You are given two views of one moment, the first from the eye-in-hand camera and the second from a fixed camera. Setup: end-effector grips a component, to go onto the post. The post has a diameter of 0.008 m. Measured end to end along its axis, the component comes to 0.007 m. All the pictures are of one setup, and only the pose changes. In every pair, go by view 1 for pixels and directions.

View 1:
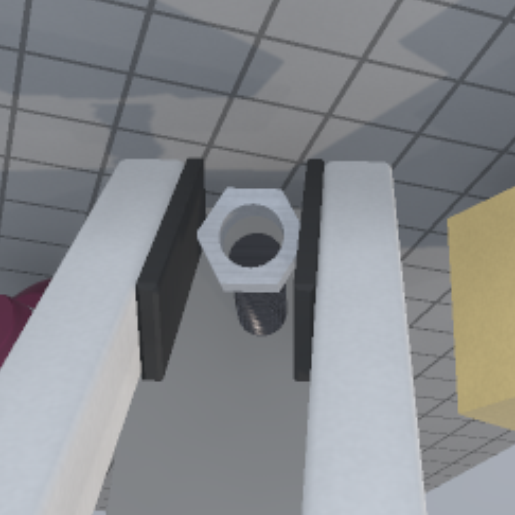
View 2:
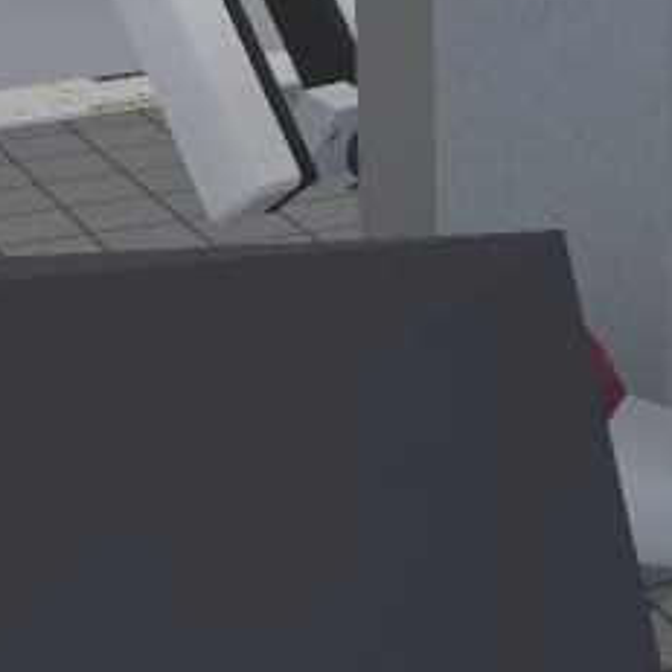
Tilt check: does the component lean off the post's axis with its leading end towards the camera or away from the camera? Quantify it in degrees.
away, 14°
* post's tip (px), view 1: x=255, y=256
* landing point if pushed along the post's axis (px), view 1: x=255, y=256
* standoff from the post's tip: 3 mm

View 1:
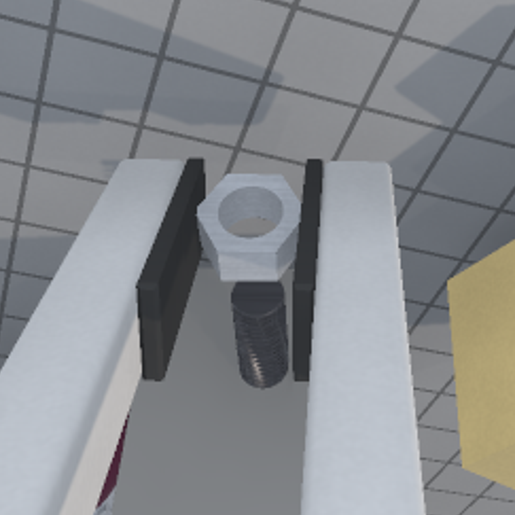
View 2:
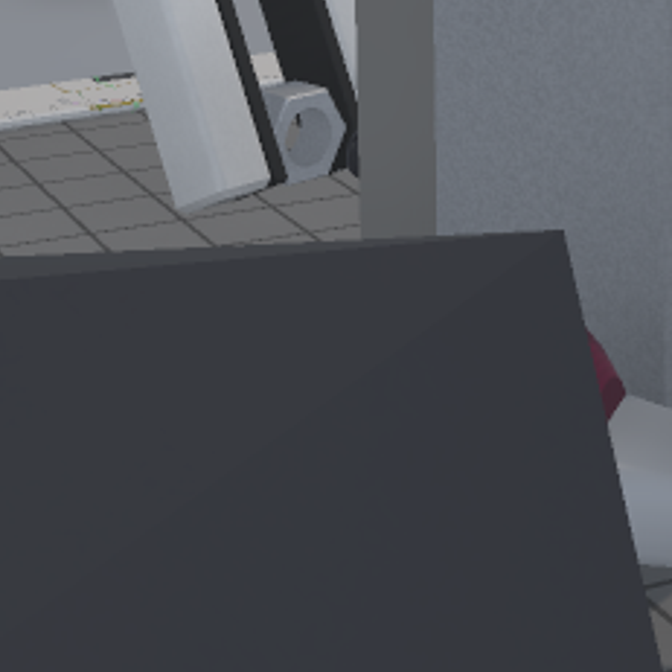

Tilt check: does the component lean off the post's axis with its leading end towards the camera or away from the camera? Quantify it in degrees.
away, 1°
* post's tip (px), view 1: x=257, y=293
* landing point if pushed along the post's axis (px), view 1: x=257, y=291
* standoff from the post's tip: 12 mm

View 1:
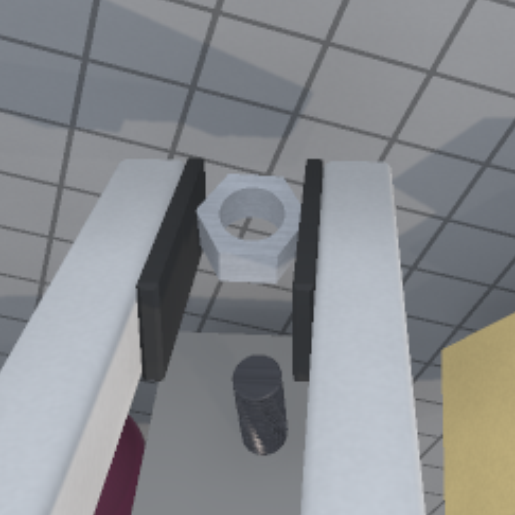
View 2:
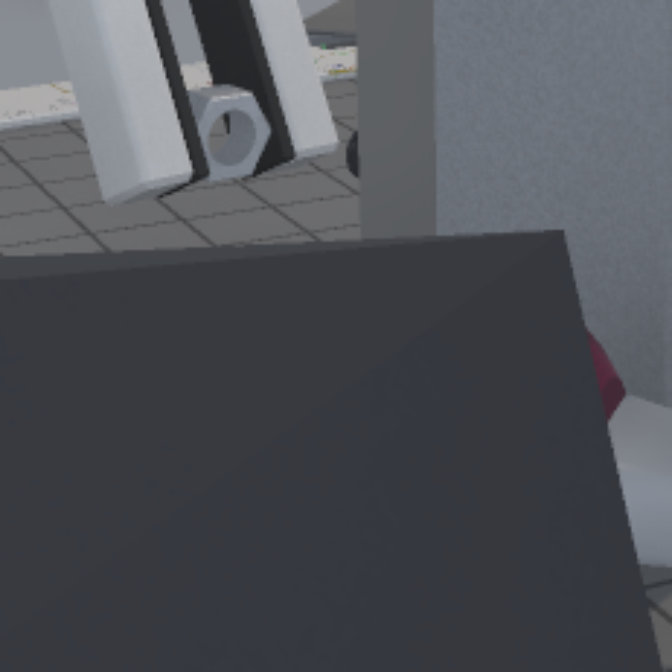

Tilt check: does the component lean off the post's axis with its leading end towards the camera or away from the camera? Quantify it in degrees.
away, 2°
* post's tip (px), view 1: x=256, y=376
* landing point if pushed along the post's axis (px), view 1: x=265, y=353
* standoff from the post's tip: 30 mm

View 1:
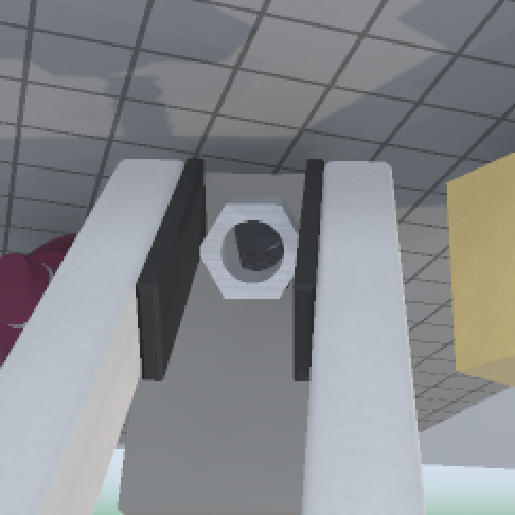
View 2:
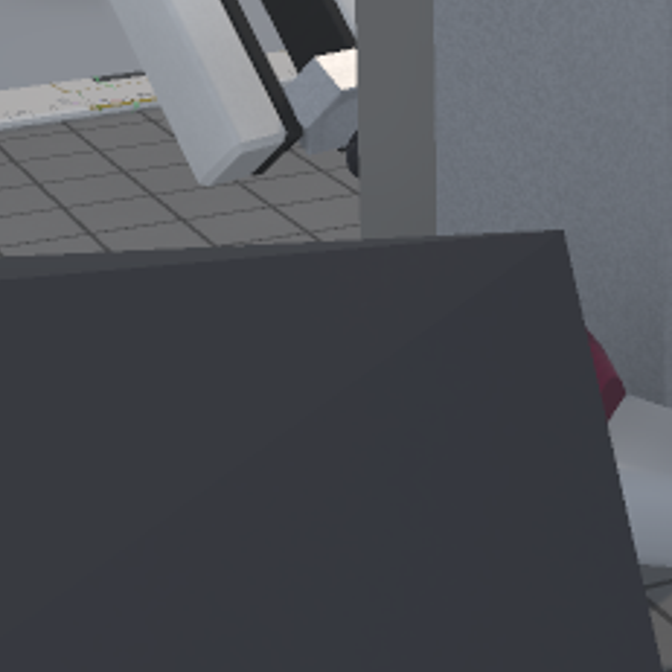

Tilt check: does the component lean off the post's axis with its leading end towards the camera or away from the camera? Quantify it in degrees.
away, 34°
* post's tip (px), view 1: x=260, y=226
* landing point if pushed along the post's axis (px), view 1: x=258, y=251
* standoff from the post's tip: 4 mm
